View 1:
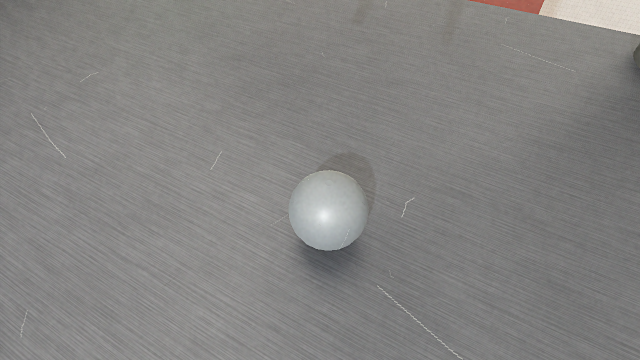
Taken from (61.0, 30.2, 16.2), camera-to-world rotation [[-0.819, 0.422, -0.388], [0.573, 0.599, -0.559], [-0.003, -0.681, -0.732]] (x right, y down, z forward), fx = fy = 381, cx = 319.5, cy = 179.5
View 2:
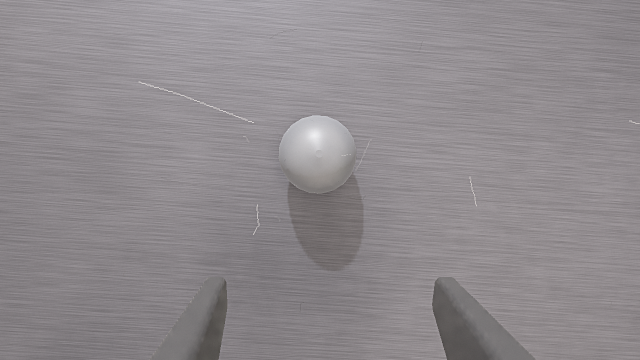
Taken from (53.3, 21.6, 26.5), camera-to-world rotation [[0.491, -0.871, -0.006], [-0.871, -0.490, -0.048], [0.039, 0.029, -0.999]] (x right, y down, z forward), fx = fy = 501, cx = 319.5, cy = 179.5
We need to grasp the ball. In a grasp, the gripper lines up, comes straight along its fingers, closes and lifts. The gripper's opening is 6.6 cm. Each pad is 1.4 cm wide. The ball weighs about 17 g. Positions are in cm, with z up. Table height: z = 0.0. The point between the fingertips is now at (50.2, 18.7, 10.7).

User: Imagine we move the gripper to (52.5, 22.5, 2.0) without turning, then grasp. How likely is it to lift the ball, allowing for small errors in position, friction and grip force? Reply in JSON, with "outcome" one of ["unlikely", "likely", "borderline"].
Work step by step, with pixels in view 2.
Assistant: Open fingertips: (208, 170) and (344, 171)
Their height above the table: 2.0 cm
Way in: a finger hits the ball at (346, 169).
Answer: {"outcome": "unlikely"}
